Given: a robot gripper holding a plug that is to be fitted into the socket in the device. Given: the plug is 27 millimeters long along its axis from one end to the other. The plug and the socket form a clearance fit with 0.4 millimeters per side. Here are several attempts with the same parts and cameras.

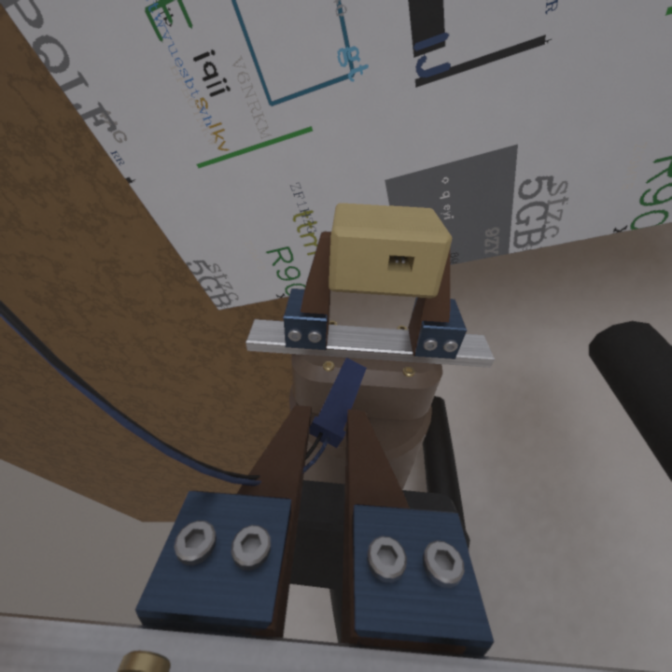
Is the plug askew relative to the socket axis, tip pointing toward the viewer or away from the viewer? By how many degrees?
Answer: 3.4° away
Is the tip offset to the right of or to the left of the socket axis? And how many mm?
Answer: 17.6 mm left
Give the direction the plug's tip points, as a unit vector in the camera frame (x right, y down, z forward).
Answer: [0.32, -0.54, 0.78]

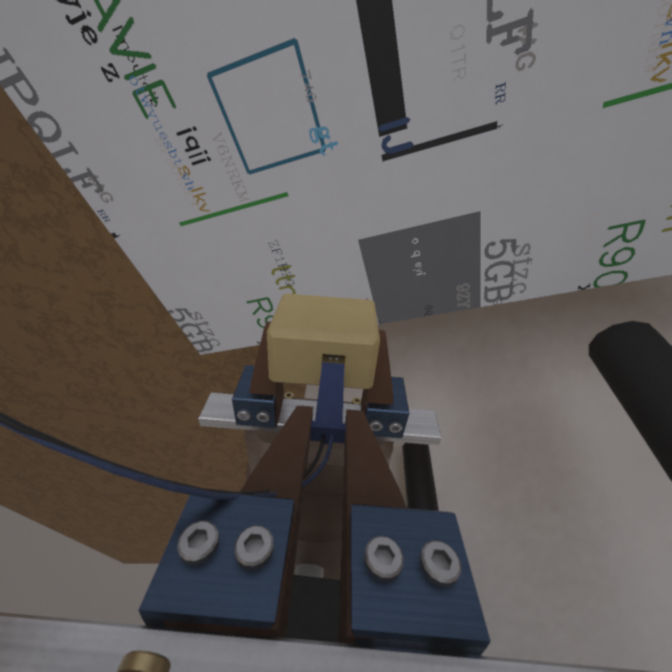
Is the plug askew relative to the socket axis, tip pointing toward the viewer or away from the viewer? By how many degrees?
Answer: 0.0°
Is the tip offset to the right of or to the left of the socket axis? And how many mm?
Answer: 0.0 mm
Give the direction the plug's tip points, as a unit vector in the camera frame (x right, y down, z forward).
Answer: [0.05, -0.51, 0.86]

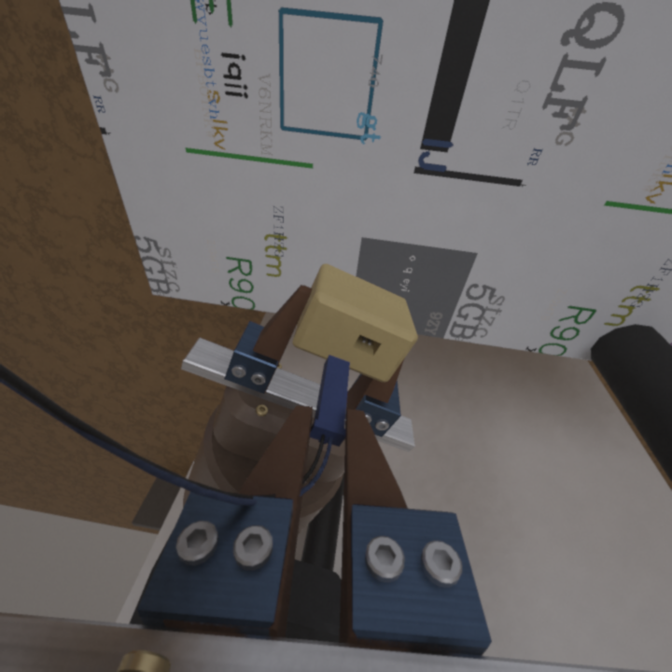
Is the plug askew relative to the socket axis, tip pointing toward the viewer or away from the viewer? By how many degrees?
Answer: 6.1° toward
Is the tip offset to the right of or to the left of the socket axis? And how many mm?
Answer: 9.5 mm left
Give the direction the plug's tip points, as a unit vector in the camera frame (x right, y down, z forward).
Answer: [0.10, -0.60, 0.79]

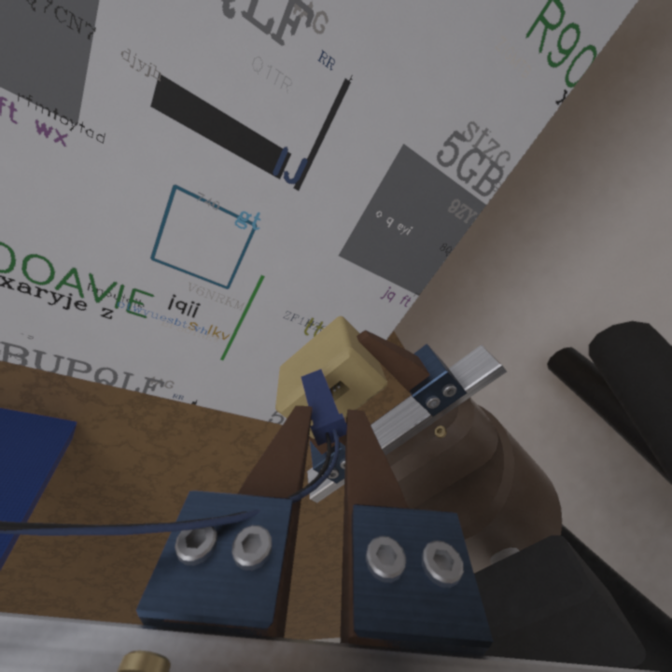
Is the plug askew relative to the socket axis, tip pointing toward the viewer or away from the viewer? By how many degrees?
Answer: 3.9° away
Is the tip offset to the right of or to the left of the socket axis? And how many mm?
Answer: 7.4 mm left
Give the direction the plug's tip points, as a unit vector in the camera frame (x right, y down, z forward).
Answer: [-0.21, -0.36, 0.91]

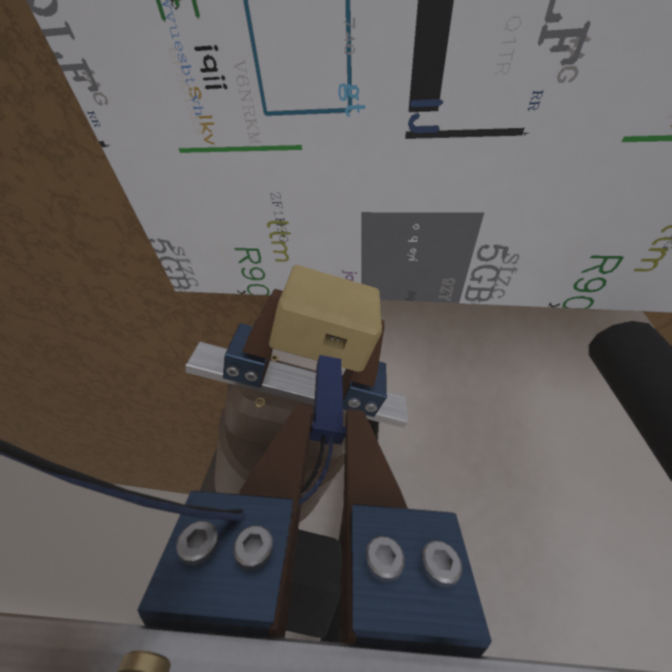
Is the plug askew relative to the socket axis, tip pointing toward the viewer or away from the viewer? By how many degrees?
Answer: 0.8° toward
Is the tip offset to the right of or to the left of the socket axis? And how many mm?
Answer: 1.2 mm left
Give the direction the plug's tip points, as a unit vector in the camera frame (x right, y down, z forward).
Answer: [0.01, -0.62, 0.79]

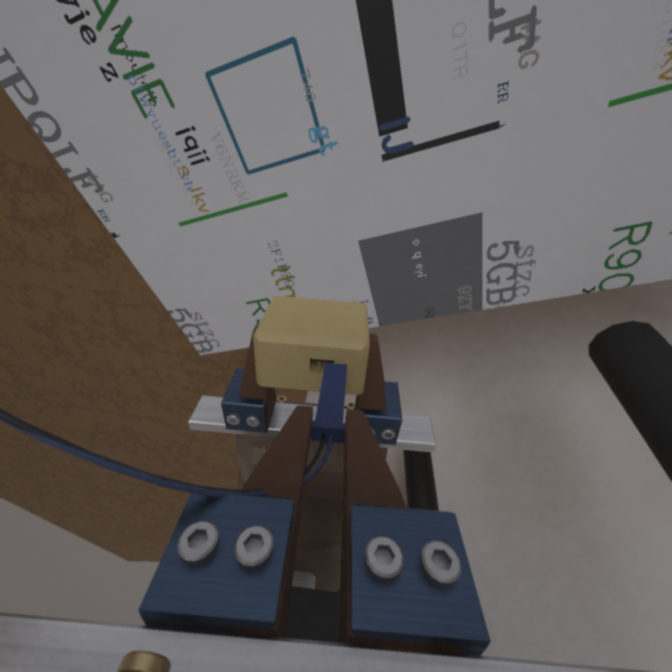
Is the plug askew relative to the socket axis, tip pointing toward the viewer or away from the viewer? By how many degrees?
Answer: 0.0°
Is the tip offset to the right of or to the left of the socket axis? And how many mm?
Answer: 4.6 mm right
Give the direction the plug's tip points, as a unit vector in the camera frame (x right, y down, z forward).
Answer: [0.09, -0.51, 0.86]

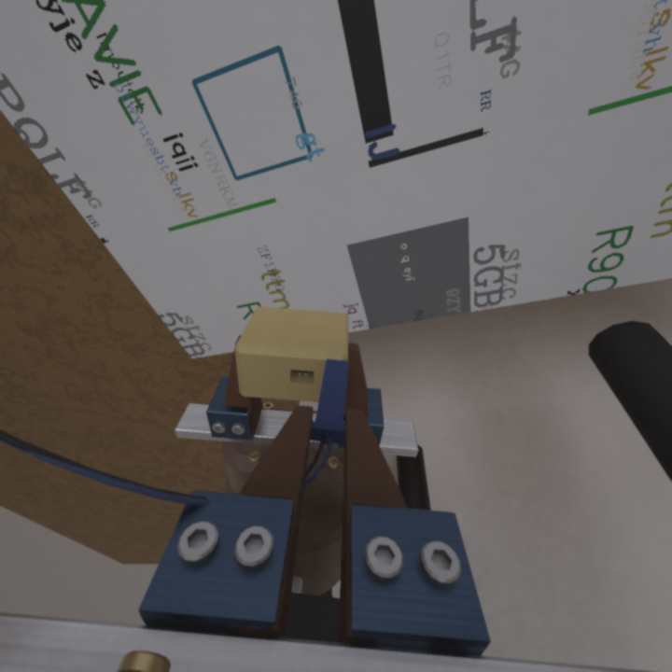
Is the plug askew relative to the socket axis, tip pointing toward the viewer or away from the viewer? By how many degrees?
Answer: 4.3° toward
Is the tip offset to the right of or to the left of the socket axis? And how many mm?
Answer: 10.6 mm right
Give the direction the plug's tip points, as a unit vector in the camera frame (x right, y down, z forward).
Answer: [0.10, -0.57, 0.82]
